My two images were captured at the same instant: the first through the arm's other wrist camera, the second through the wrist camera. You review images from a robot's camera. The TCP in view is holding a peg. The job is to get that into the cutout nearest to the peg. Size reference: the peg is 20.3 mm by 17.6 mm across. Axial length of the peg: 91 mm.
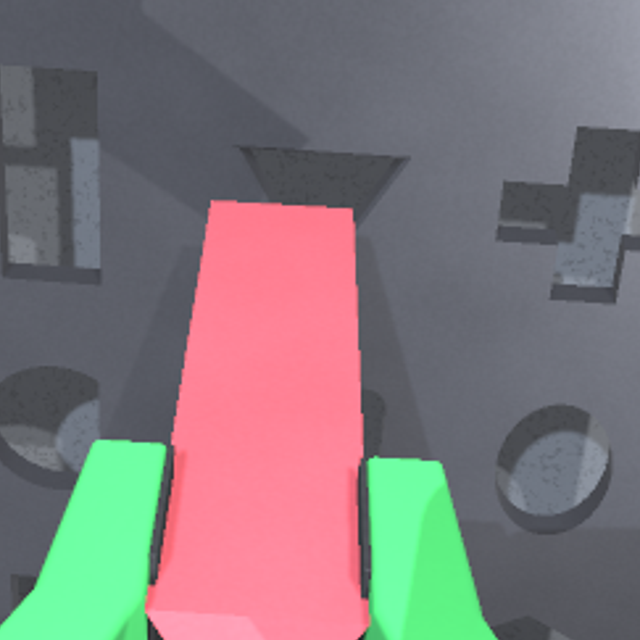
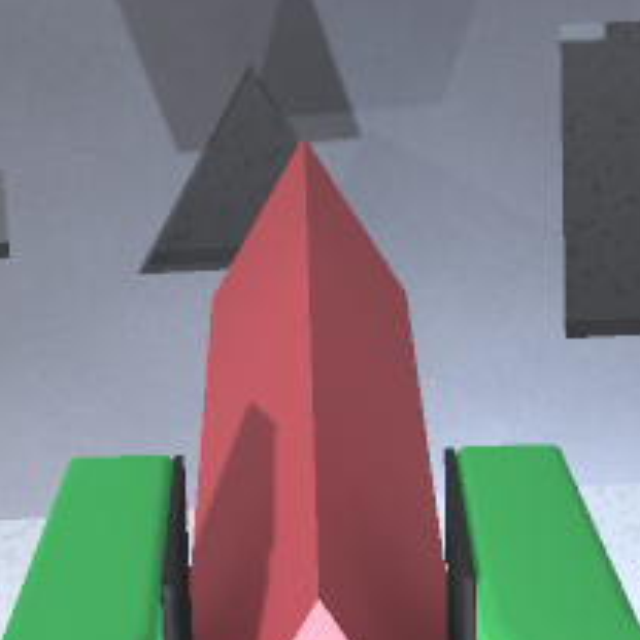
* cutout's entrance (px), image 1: (318, 198)
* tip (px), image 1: (279, 241)
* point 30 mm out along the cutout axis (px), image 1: (306, 293)
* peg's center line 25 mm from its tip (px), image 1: (274, 323)
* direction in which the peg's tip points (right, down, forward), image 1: [0.06, -0.48, 0.88]
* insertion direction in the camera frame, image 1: [0.10, -0.51, 0.85]
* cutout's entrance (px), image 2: (256, 200)
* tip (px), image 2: (307, 243)
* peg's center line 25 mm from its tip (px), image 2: (310, 340)
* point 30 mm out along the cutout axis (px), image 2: (267, 293)
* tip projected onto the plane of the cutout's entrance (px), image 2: (299, 198)
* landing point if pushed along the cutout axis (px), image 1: (287, 195)
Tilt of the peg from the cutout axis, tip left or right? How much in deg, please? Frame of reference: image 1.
3 degrees left
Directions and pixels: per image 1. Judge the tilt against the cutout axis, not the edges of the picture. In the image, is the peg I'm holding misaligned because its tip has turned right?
No
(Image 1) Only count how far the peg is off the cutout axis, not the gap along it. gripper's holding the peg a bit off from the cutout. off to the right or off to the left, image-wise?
to the left
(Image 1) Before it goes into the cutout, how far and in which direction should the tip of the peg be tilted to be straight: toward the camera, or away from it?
3° toward the camera
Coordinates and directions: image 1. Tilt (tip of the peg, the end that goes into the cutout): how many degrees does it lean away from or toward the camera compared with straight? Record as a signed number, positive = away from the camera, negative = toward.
3°
